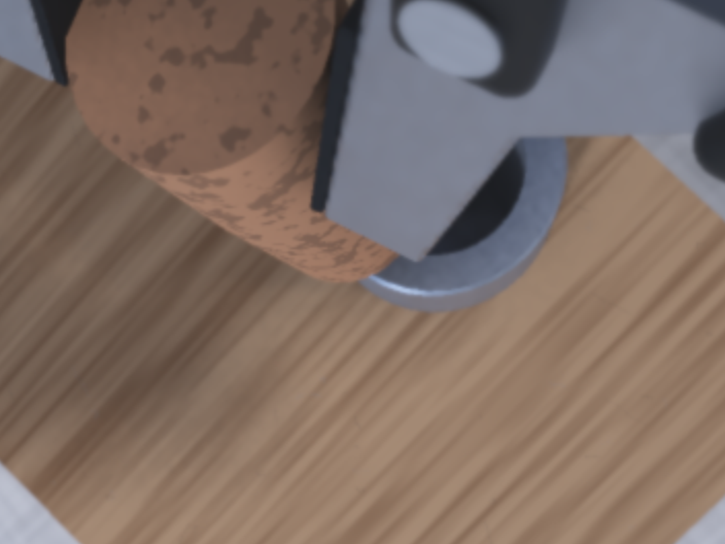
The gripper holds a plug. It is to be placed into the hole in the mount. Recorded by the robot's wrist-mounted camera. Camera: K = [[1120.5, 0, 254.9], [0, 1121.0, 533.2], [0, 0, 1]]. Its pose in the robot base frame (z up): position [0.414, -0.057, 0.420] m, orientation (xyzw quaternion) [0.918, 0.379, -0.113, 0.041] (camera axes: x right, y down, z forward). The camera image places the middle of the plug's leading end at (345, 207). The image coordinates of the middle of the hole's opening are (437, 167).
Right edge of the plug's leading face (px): (420, 200)
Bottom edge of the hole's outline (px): (436, 255)
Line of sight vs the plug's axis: 22°
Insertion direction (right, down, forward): [0.18, -0.05, 0.98]
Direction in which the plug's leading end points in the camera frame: [0.32, 0.01, 0.95]
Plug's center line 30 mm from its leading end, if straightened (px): (303, 105)
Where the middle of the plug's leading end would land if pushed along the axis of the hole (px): (353, 227)
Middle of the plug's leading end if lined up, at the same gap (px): (435, 142)
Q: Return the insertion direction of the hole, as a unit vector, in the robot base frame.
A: [-0.09, 0.00, -1.00]
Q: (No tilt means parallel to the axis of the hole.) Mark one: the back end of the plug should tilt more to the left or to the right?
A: right
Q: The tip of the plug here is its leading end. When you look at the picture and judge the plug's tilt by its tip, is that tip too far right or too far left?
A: The tip is too far right.
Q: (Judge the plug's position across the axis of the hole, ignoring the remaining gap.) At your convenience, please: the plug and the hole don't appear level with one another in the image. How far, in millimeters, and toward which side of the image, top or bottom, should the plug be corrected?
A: Toward the top, 5.7 mm
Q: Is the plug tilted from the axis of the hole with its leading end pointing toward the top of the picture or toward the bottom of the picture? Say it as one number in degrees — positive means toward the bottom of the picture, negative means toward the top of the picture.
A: 3
